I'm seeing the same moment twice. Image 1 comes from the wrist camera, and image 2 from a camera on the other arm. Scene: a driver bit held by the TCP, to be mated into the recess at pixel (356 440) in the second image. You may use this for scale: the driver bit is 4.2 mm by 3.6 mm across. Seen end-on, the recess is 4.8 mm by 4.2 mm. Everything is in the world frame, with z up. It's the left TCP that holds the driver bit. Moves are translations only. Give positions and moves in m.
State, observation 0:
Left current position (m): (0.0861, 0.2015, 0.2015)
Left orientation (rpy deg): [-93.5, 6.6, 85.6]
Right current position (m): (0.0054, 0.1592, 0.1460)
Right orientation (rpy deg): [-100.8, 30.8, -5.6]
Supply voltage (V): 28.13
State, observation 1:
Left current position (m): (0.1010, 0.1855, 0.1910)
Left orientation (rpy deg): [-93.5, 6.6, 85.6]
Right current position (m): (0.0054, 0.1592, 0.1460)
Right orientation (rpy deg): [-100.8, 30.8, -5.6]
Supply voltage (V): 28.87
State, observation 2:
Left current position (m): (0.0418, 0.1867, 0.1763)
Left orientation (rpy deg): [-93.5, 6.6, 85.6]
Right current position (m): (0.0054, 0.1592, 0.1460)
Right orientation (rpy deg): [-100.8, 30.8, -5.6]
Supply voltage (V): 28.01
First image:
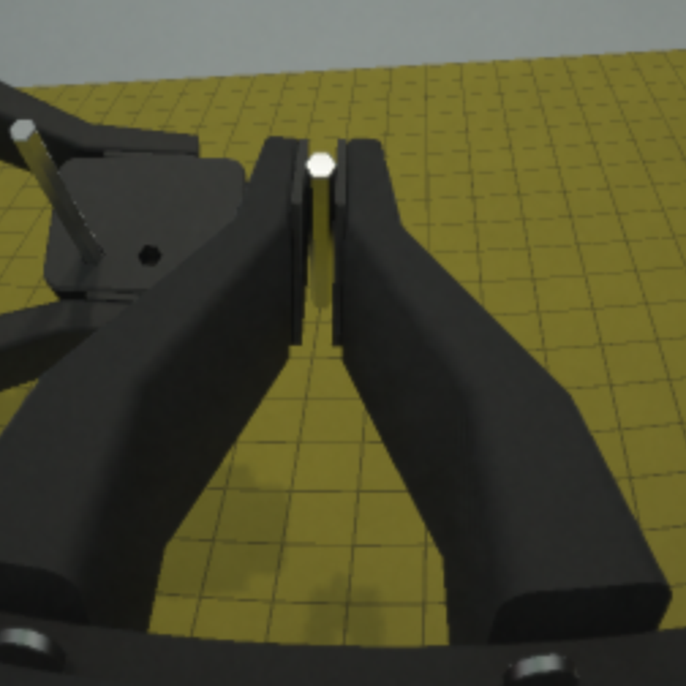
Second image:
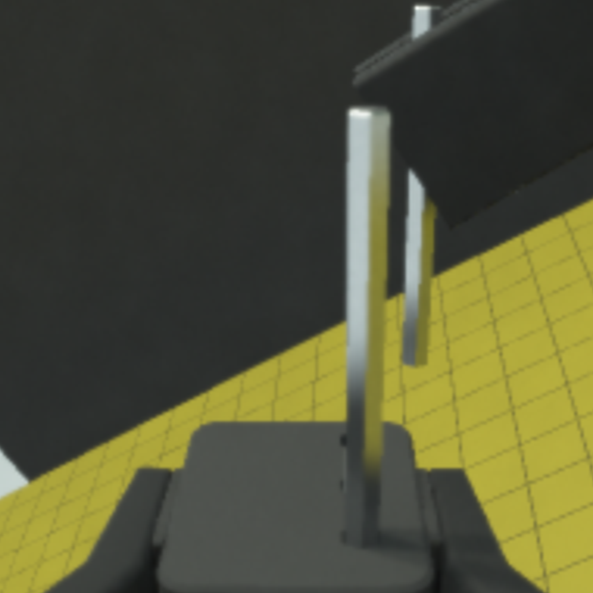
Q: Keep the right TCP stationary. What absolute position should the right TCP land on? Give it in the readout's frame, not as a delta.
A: (0.0054, 0.1592, 0.1460)
